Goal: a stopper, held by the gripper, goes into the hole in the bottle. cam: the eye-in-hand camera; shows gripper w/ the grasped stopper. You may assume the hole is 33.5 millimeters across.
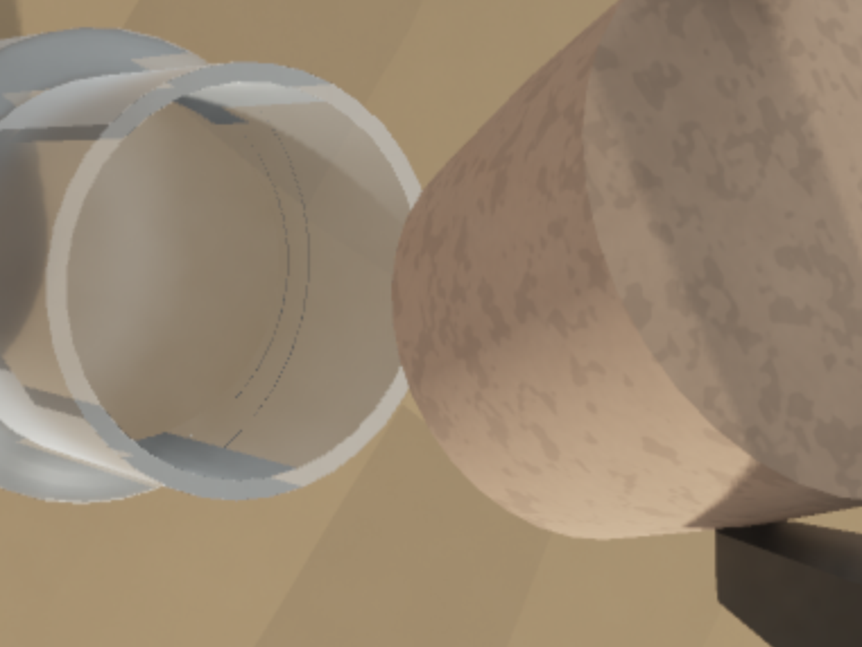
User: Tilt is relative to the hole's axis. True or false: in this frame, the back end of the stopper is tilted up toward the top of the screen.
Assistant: True
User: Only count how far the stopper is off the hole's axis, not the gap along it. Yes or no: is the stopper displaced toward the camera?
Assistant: No
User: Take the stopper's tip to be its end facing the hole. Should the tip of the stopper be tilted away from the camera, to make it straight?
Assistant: No
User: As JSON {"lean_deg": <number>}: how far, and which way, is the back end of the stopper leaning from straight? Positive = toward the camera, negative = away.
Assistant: {"lean_deg": 3}
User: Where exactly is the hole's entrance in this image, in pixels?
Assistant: (253, 280)
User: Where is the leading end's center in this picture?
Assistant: (574, 329)
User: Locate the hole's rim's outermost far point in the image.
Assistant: (419, 298)
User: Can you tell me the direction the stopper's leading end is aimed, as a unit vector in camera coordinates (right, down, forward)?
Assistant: [-0.50, 0.35, 0.79]
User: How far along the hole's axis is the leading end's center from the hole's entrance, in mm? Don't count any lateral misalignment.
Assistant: 36.2 mm
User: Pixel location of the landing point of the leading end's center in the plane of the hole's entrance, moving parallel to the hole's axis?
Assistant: (319, 299)
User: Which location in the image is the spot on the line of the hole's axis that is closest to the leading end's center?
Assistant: (499, 306)
